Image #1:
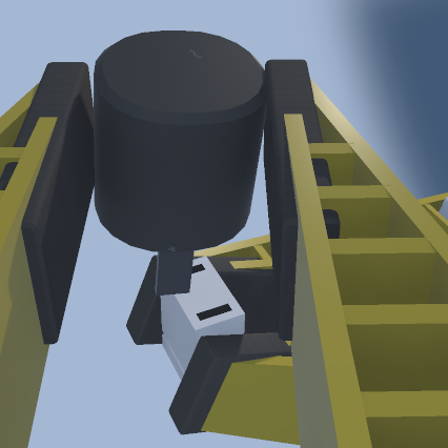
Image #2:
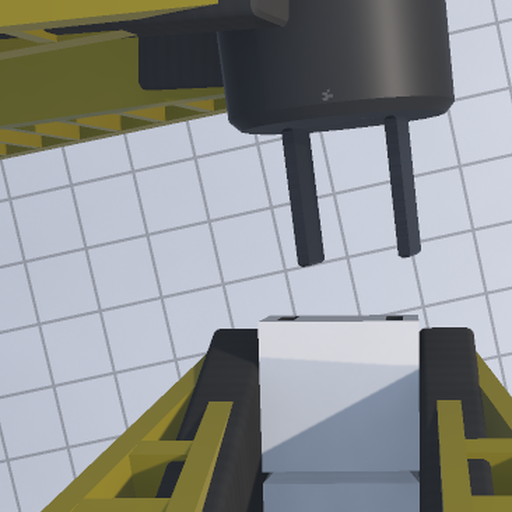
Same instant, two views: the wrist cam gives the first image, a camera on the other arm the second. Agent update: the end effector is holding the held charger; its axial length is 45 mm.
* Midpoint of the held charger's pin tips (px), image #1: [167, 268]
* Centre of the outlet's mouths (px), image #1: [200, 291]
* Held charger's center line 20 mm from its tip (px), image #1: [173, 189]
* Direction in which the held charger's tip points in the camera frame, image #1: [-0.11, 0.77, 0.62]
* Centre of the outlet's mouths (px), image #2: [341, 318]
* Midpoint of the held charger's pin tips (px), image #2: [360, 260]
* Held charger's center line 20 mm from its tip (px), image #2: [341, 92]
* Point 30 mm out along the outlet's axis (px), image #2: [336, 55]
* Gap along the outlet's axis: 7 mm
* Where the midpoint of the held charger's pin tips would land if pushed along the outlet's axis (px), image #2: [361, 314]
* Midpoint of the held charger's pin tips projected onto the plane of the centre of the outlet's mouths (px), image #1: [167, 293]

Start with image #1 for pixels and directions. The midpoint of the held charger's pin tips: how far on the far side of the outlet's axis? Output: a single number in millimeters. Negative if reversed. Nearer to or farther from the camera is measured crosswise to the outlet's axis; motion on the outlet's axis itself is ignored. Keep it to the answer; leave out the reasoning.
0

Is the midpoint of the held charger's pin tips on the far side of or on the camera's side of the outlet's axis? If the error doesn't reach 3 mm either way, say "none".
none

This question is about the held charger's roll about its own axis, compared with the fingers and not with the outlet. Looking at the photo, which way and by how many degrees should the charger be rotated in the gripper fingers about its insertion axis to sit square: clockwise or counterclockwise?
clockwise, 12°

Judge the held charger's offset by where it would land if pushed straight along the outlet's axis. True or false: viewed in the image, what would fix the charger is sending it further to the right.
True

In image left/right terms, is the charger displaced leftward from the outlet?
Yes

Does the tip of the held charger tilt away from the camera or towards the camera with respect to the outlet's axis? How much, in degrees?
4° away

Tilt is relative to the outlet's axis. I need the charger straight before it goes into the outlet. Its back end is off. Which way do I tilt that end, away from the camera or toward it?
Away from the camera.

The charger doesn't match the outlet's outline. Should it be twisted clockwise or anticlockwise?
anticlockwise

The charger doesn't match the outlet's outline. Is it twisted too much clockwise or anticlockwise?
clockwise
